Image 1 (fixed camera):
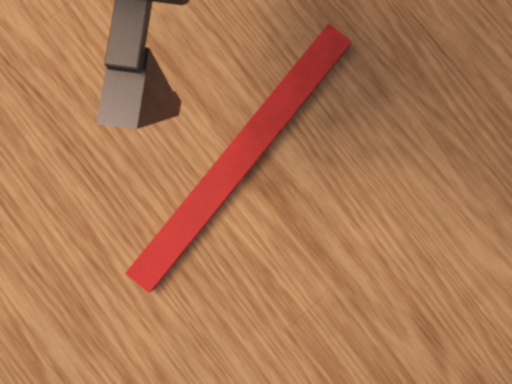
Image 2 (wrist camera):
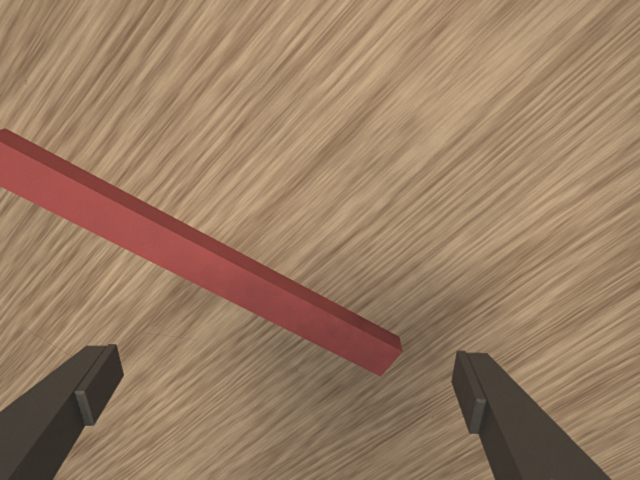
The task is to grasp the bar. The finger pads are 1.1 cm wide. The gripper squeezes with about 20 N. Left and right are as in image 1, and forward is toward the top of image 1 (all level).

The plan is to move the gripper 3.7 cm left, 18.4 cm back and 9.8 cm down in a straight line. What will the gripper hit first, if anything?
Nothing
